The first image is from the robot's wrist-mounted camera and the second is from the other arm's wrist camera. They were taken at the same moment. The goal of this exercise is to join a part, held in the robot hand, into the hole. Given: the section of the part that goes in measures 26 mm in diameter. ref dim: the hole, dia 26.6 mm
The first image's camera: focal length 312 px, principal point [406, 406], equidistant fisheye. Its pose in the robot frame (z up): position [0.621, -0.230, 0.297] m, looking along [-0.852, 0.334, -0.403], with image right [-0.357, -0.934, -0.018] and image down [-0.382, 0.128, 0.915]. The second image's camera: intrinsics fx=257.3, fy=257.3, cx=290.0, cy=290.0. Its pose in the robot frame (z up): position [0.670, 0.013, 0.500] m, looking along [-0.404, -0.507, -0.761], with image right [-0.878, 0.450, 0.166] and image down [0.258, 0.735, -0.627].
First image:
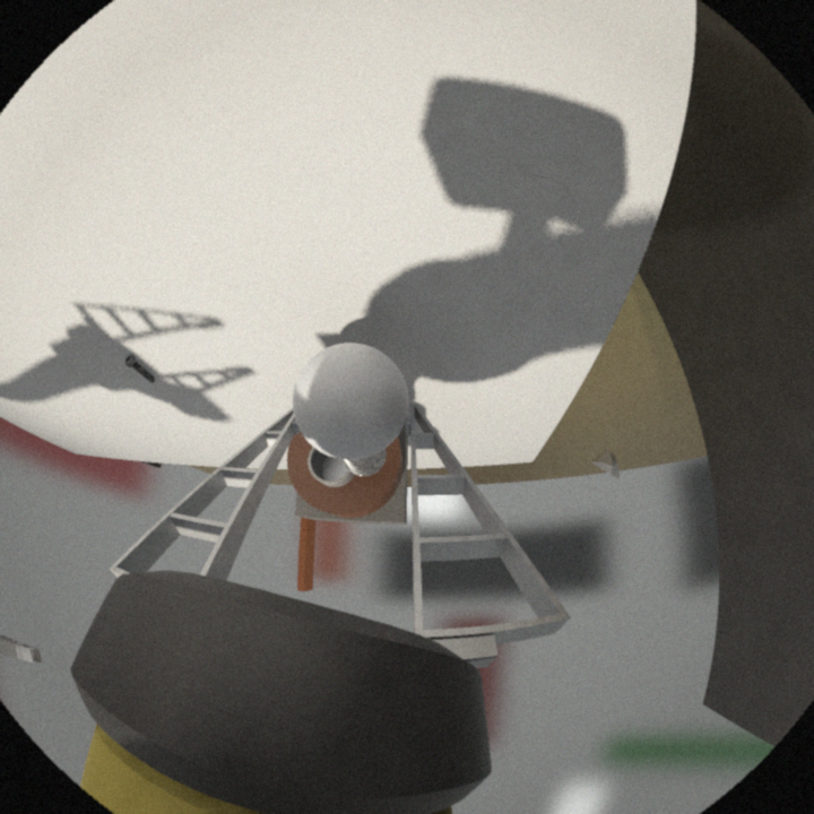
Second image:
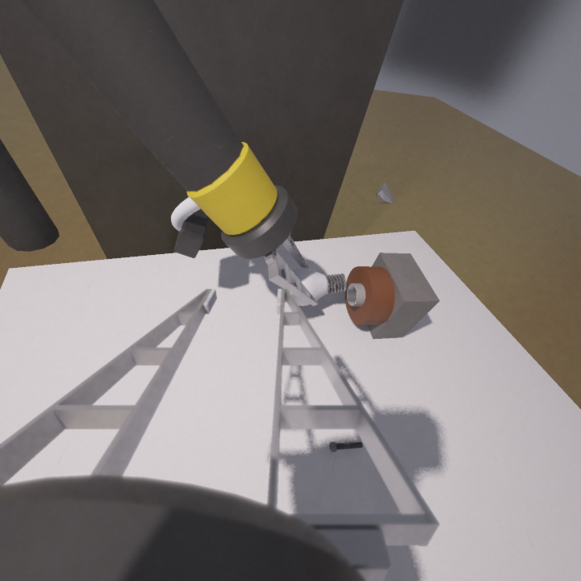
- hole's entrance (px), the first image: [330, 459]
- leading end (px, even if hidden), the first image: [365, 457]
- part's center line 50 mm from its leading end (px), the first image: [352, 410]
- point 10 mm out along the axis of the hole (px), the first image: [326, 455]
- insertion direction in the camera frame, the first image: [0.04, 0.40, 0.91]
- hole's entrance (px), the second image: [351, 294]
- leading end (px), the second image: [343, 282]
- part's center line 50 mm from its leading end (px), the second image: [307, 286]
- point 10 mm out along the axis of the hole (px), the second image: [344, 294]
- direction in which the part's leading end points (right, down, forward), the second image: [0.99, -0.10, 0.05]
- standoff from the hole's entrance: 4 mm
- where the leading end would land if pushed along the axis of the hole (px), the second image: [346, 282]
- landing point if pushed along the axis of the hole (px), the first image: [366, 458]

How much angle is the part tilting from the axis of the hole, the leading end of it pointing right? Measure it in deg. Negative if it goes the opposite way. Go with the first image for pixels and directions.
-2

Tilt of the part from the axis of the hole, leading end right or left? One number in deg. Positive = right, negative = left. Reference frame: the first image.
-2

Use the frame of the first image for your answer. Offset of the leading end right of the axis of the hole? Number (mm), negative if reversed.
23

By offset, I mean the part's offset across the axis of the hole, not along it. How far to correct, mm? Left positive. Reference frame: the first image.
23 mm

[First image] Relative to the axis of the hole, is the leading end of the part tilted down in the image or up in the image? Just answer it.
down

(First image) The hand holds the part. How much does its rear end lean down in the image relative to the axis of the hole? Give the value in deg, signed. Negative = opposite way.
-11

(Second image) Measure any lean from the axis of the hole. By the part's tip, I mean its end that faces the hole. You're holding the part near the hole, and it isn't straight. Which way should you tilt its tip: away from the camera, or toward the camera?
away

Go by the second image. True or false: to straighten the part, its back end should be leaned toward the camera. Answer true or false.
true

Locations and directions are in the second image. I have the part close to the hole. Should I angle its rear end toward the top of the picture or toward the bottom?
Top

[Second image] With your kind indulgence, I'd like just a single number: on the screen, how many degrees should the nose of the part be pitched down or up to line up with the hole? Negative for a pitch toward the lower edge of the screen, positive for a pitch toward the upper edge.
-6°
